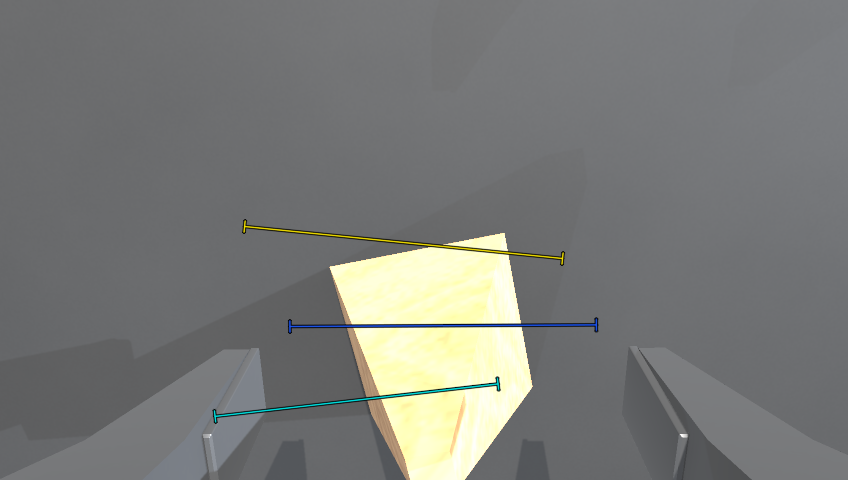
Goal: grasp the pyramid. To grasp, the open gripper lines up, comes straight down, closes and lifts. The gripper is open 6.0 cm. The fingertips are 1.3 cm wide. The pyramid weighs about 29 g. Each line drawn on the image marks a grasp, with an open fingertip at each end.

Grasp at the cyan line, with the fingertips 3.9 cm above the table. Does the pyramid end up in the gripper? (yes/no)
yes

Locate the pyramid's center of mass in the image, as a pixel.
[433, 361]
